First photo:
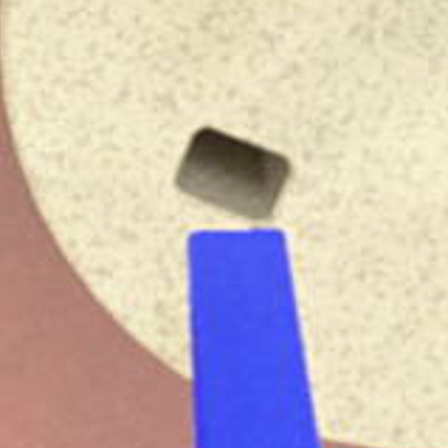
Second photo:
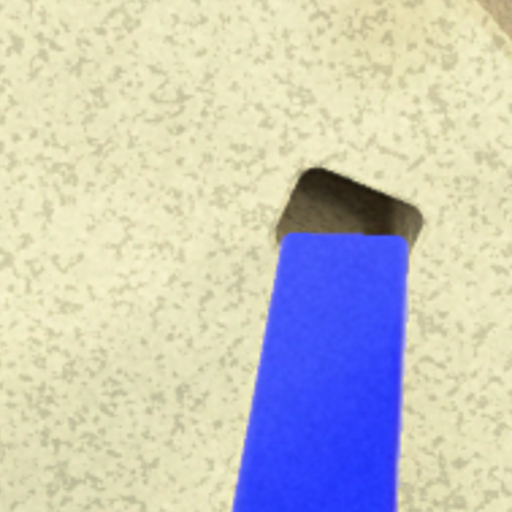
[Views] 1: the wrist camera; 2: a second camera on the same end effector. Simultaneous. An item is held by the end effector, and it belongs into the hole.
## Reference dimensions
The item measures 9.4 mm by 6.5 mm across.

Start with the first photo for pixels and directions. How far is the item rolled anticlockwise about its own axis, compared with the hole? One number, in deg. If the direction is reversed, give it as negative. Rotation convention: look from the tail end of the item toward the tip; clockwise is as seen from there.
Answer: 24
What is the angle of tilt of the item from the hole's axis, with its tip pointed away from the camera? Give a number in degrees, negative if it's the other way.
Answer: -1
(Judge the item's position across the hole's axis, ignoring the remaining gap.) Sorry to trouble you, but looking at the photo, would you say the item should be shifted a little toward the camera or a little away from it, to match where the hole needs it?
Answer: toward
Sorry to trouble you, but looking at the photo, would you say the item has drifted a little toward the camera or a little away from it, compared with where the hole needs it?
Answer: away
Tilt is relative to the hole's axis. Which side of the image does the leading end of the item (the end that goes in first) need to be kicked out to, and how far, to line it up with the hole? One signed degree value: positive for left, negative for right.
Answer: -2°
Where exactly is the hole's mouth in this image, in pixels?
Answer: (232, 176)
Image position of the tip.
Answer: (236, 259)
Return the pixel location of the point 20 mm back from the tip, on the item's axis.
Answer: (247, 362)
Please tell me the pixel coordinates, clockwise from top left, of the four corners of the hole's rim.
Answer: (198, 123), (296, 162), (266, 228), (168, 190)
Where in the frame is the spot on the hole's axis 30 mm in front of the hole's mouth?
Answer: (236, 310)
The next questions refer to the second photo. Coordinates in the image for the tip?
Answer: (344, 273)
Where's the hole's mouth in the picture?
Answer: (348, 230)
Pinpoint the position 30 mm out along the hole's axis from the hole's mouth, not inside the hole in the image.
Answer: (344, 402)
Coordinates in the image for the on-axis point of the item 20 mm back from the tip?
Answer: (330, 392)
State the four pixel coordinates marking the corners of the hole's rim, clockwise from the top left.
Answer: (306, 163), (430, 214), (390, 296), (267, 246)
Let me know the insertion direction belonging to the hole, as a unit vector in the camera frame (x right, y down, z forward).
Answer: [0.03, -0.30, 0.95]
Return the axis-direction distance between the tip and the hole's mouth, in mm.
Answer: 14.2
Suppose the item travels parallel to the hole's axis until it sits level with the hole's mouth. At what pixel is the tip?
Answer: (346, 201)
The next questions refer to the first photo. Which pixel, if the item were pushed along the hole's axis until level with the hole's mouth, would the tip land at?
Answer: (234, 199)
